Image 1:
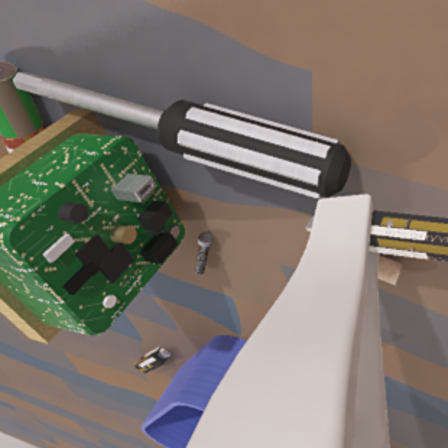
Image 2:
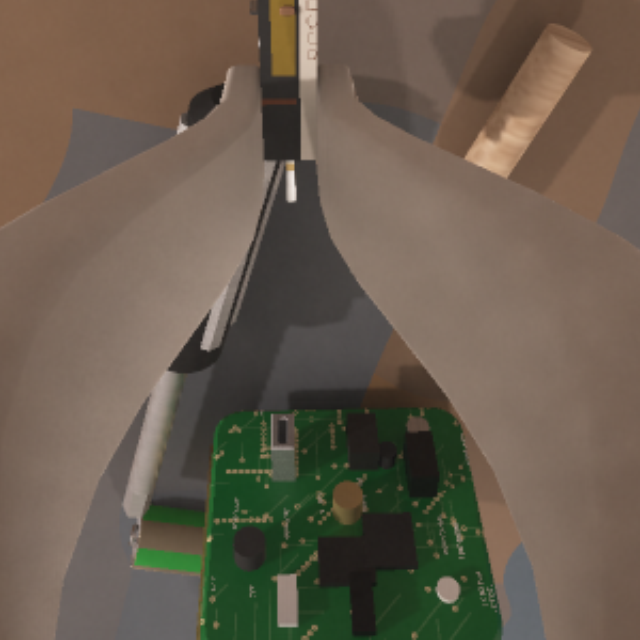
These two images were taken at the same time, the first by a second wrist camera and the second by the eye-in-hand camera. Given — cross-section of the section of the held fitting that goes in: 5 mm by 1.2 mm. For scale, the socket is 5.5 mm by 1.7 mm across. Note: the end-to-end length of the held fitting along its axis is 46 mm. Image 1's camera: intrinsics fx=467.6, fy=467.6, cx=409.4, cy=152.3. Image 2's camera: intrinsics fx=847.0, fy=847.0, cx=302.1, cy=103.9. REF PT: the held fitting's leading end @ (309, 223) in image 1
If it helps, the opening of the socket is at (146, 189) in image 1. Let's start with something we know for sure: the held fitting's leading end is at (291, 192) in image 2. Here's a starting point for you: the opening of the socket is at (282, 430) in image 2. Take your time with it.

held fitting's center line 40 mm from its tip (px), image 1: (440, 238)
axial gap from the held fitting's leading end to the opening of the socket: 63.5 mm

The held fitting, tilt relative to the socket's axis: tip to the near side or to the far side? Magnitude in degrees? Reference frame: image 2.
0 deg

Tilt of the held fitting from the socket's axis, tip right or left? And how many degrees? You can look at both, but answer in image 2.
right, 1 deg
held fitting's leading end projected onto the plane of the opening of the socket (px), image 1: (140, 202)
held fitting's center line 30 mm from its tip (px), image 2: (287, 15)

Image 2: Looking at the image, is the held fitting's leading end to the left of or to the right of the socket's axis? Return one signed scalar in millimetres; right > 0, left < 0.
2.0

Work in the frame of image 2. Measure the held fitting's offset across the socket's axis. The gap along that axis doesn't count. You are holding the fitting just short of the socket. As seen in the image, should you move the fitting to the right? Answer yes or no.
No
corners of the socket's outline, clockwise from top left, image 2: (278, 418), (287, 418), (287, 442), (278, 442)
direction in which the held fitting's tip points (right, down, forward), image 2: [0.01, 0.83, 0.55]
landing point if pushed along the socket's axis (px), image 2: (293, 449)

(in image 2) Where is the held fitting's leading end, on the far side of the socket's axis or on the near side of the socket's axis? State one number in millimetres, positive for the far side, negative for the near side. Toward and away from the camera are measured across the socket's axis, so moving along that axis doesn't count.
-4.2

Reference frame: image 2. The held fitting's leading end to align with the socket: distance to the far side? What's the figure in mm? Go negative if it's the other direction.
4.2
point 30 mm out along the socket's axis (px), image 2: (280, 324)

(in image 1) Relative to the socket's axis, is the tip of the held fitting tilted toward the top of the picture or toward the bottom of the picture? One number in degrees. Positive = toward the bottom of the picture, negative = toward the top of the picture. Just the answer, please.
0
